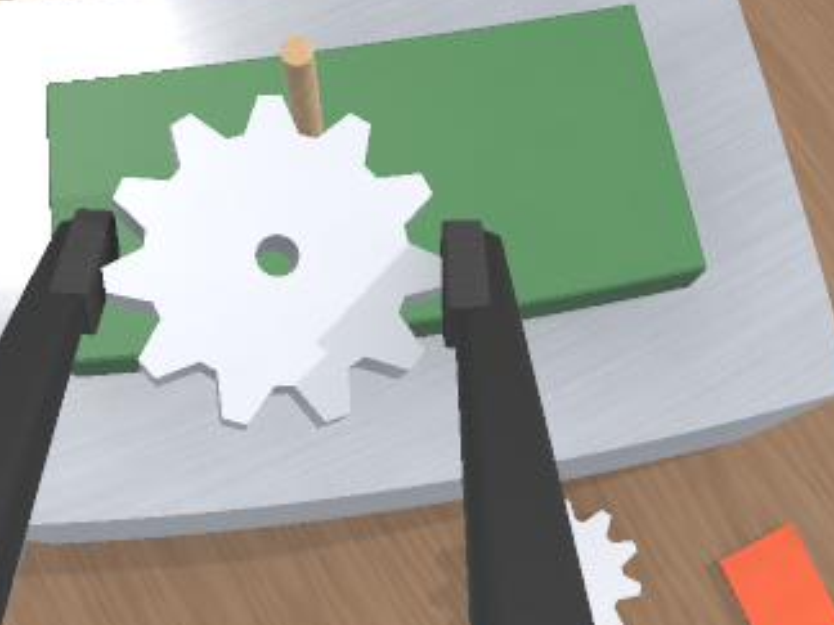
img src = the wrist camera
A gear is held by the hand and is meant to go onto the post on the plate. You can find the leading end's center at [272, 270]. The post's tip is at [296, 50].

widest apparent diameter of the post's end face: 33 px
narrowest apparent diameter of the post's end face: 30 px
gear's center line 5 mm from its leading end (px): [275, 261]
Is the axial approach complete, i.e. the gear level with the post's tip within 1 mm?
no
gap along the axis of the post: 16 mm
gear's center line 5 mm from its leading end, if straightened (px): [269, 260]
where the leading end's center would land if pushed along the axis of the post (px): [281, 298]
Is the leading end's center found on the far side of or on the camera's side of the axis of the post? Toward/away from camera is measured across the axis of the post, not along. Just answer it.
camera's side
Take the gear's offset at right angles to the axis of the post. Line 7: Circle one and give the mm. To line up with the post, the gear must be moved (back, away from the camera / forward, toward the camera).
Back, away from the camera, 39 mm
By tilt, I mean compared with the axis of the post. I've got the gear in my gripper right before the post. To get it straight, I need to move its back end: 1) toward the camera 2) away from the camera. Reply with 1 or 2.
2
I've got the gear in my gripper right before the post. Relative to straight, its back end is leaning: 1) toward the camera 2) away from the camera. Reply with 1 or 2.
1
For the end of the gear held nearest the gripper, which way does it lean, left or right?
right
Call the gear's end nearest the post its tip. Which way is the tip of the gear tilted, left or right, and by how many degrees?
Left, 9 degrees
